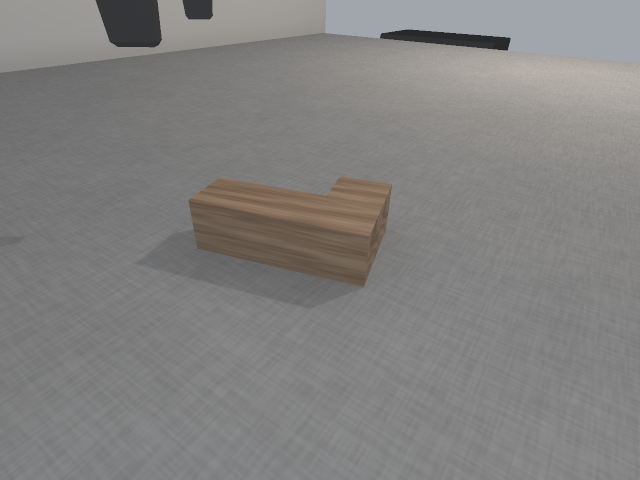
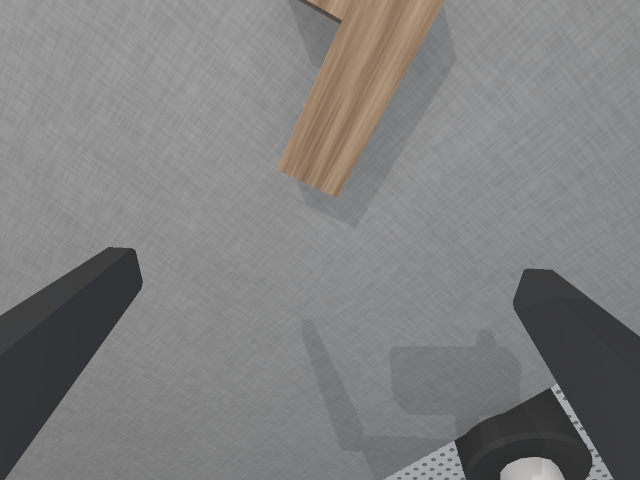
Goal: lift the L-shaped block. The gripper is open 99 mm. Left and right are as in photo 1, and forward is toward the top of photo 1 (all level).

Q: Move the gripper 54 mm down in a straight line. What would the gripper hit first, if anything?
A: Nothing
